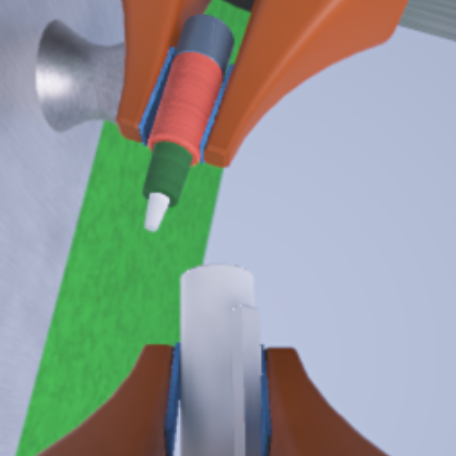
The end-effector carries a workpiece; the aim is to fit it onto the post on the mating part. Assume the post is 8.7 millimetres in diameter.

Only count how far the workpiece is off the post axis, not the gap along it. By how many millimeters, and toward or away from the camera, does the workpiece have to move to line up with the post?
17.7 mm away from the camera.

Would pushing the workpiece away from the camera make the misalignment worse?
No

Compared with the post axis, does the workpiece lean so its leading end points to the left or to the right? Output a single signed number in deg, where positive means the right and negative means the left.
-15

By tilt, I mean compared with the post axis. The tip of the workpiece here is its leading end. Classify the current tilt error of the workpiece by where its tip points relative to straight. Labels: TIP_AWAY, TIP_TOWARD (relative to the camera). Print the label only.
TIP_AWAY

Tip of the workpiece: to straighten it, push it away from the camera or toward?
Toward

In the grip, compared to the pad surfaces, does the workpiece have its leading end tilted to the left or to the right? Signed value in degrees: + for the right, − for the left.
-2

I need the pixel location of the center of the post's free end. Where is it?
[150, 228]

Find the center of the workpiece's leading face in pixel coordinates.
[216, 277]

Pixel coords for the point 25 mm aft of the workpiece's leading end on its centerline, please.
[218, 422]

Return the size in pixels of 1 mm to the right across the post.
4.9

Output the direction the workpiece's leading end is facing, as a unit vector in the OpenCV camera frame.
[-0.01, -0.97, 0.23]

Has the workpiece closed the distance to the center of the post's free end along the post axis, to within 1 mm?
No

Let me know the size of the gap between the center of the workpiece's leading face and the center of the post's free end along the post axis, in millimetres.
11.7 mm

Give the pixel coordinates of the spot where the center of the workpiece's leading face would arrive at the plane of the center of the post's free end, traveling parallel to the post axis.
[233, 216]

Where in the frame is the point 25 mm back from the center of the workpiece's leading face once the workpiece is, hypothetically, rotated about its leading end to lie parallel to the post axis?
[178, 418]
